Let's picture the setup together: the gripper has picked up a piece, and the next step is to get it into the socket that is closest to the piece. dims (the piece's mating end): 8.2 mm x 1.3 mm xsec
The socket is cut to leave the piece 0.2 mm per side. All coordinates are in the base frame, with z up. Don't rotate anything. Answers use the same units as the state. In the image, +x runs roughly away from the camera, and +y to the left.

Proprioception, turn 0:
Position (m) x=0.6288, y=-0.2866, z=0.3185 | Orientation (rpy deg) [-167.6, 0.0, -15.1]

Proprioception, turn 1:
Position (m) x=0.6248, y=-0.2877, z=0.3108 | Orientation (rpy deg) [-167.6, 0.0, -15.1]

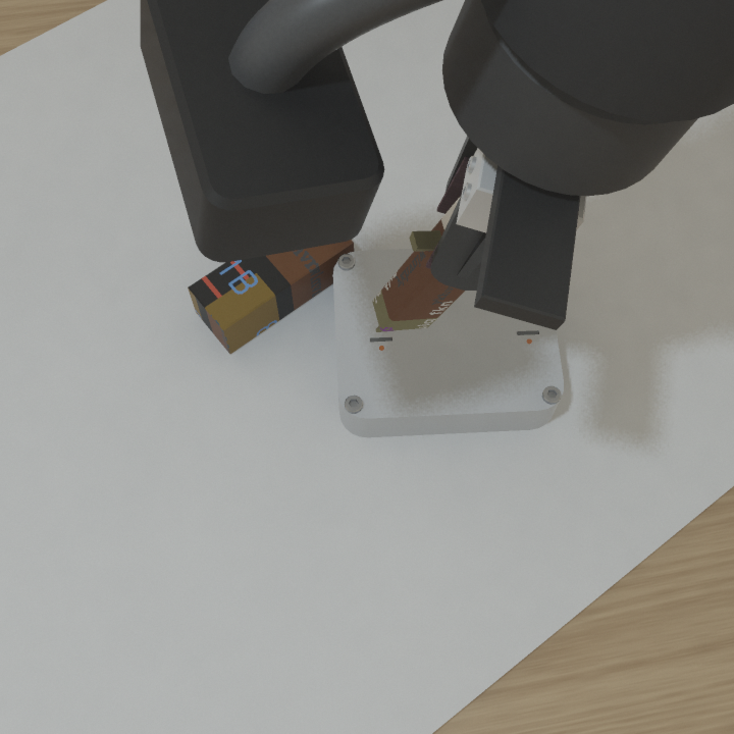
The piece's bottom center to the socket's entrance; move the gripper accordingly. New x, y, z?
x=0.6312, y=-0.2869, z=0.2905
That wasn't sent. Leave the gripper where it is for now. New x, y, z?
x=0.6248, y=-0.2877, z=0.3108
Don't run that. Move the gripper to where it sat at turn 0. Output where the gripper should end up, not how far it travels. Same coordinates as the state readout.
x=0.6288, y=-0.2866, z=0.3185
